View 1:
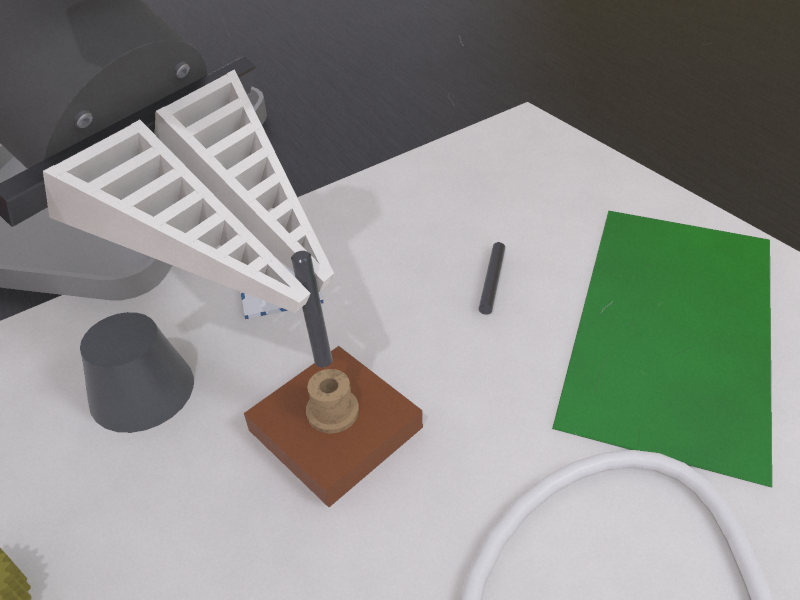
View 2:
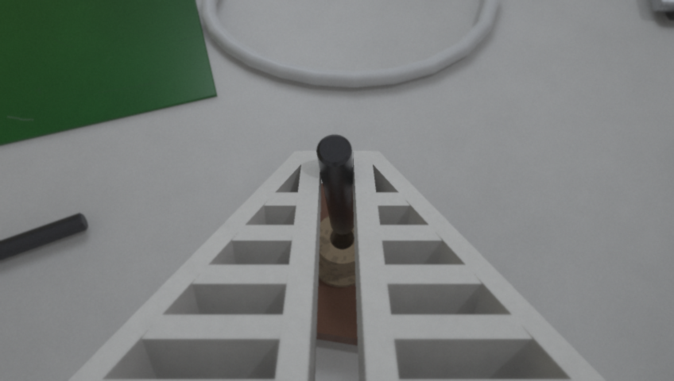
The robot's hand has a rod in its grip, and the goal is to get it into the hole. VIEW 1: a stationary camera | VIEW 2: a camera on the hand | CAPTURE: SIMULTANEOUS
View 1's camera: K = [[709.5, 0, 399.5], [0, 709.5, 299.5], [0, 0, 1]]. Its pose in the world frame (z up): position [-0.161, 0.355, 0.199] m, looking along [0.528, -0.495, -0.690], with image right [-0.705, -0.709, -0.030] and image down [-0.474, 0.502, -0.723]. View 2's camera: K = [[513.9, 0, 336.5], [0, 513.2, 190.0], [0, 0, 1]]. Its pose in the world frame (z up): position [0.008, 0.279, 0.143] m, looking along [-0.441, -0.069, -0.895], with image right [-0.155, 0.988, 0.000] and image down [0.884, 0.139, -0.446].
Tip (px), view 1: [323, 362]
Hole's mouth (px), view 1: [328, 385]
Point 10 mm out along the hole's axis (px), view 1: [325, 364]
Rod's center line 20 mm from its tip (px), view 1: [313, 312]
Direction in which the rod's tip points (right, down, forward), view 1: [0.09, 0.78, 0.61]
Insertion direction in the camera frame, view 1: [0.03, 0.72, 0.69]
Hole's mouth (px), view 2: [342, 237]
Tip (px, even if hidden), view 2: [342, 223]
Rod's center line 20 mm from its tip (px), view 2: [339, 193]
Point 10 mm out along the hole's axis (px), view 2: [342, 221]
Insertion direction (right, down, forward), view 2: [0.00, 0.45, 0.89]
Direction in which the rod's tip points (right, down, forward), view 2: [0.04, 0.35, 0.94]
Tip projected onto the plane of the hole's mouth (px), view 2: [342, 239]
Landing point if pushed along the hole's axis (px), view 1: [327, 384]

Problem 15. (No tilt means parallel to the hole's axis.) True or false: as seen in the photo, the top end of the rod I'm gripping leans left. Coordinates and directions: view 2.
True

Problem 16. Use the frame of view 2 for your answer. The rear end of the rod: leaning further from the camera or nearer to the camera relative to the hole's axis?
Nearer

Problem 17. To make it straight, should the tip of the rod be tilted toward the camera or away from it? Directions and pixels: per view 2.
The tip should be tilted 6° toward the camera.

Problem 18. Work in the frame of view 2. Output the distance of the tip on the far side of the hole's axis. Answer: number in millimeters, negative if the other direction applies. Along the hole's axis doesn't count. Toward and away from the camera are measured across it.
-0.6

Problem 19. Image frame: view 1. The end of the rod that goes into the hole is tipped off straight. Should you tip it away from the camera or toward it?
away

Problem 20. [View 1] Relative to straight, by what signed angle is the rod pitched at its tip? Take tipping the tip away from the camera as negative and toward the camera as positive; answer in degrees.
+6°
